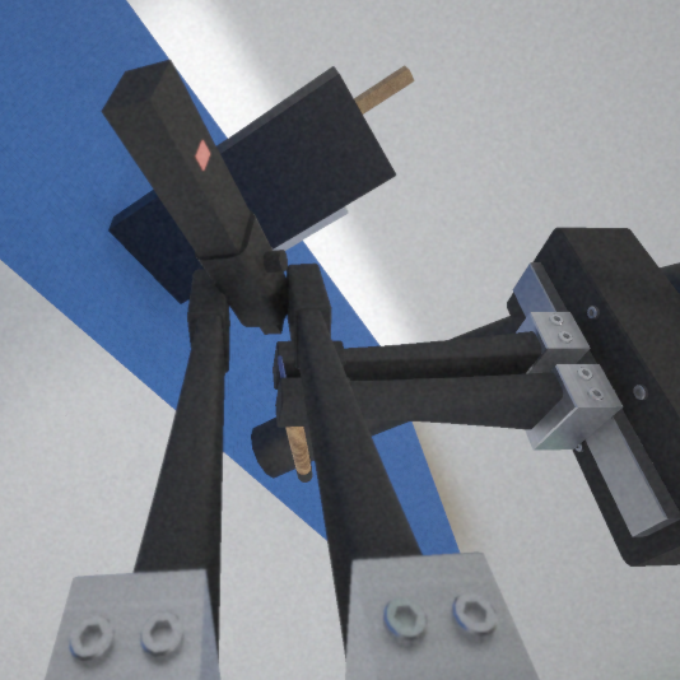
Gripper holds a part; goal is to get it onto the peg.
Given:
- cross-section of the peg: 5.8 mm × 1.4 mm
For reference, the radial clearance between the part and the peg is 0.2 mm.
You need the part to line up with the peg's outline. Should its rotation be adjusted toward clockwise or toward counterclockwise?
It should be adjusted toward counterclockwise.

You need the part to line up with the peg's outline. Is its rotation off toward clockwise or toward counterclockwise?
It's off toward clockwise.

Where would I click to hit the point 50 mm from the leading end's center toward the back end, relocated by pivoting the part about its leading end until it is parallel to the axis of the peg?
(249, 199)

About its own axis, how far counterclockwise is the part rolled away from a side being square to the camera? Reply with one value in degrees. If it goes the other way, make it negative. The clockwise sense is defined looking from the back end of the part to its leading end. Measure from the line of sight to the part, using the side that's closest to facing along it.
-35

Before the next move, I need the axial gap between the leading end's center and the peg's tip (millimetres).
26 mm

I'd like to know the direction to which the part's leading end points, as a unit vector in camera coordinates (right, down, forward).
[0.35, 0.61, 0.71]

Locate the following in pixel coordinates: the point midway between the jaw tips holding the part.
(257, 295)

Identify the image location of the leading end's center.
(275, 320)

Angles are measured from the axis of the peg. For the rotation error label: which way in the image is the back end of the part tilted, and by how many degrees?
Left, 12°

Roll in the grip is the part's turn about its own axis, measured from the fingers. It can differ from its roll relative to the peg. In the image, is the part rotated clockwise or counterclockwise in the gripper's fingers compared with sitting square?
clockwise

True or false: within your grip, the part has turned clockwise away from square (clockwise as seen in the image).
True

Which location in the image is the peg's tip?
(280, 362)

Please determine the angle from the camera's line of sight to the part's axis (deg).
39°

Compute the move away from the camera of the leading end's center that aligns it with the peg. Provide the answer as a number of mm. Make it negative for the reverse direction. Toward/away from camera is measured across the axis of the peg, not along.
1

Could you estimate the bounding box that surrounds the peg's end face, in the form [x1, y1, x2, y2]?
[277, 355, 282, 369]

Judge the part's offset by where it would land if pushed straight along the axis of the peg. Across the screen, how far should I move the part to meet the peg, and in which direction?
1 mm to the left

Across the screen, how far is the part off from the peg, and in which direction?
1 mm to the right

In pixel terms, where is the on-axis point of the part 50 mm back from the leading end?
(210, 209)

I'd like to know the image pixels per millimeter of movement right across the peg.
2.9

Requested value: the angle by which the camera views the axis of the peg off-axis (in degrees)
33°

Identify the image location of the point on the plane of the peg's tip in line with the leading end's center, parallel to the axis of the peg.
(285, 364)
